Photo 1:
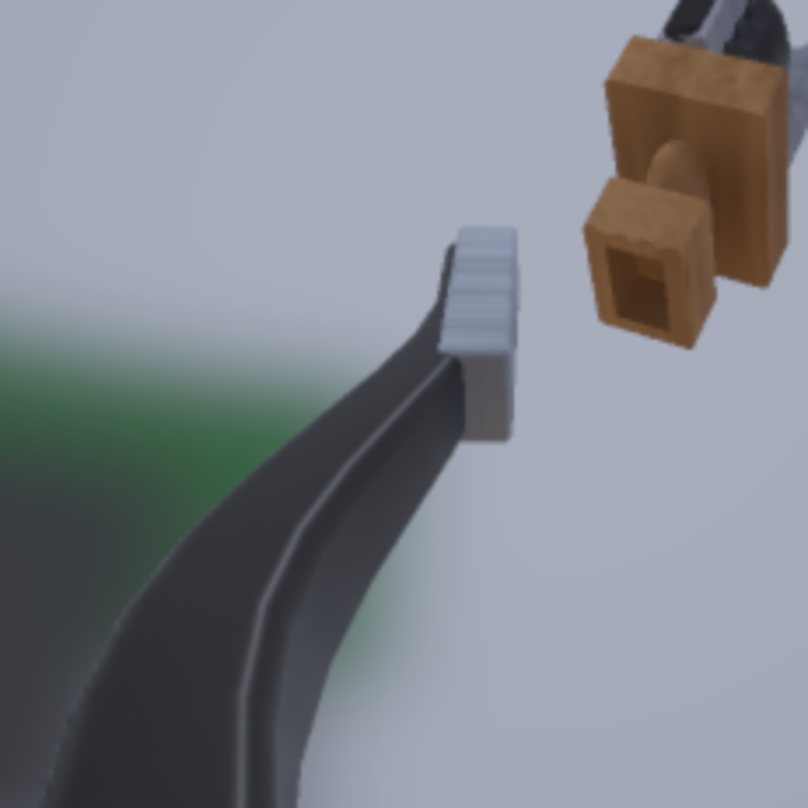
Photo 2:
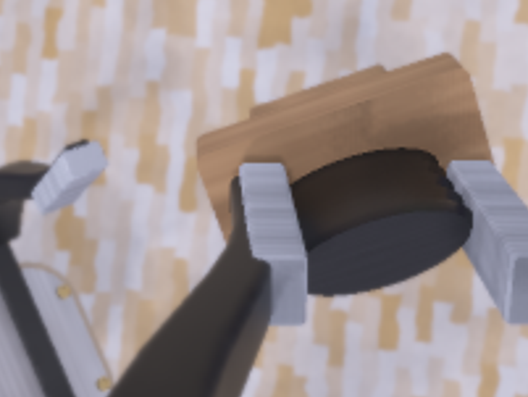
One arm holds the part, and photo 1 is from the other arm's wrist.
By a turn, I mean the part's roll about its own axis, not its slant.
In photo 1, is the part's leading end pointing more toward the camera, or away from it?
toward
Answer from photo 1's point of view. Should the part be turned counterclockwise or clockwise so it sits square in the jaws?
counterclockwise
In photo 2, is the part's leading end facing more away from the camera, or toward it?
away
